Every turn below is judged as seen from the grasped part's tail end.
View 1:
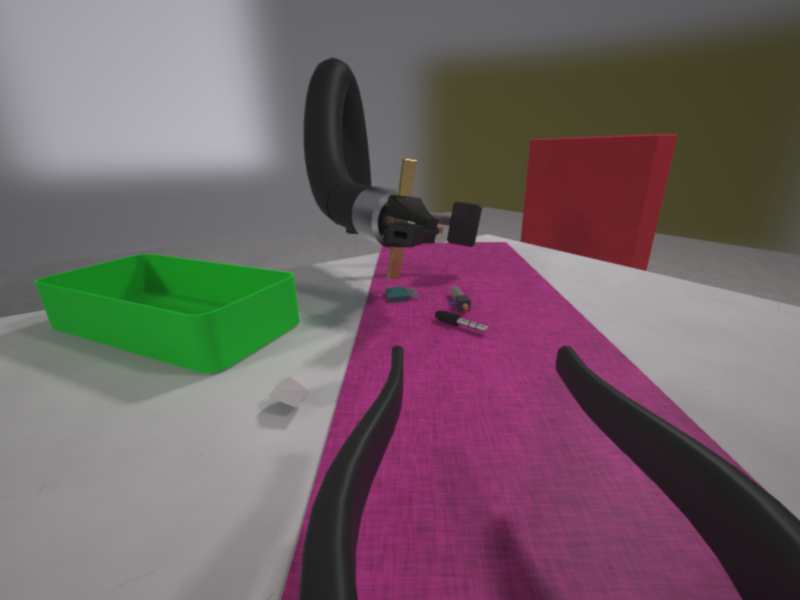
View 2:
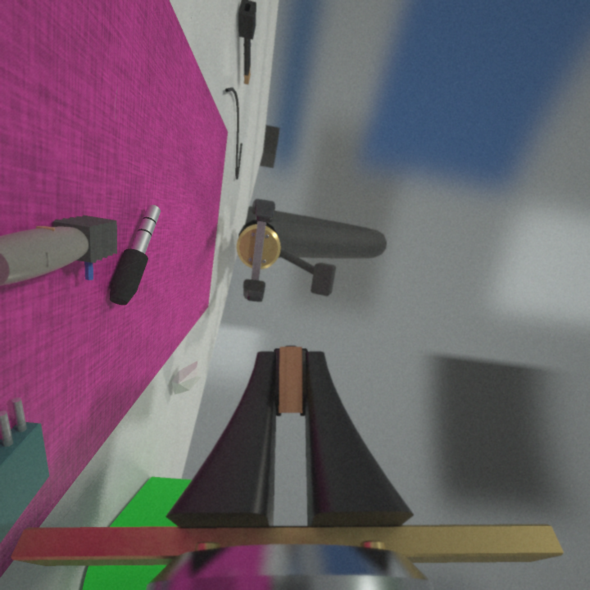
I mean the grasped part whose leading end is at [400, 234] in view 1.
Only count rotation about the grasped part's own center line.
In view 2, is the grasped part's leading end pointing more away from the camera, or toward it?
away
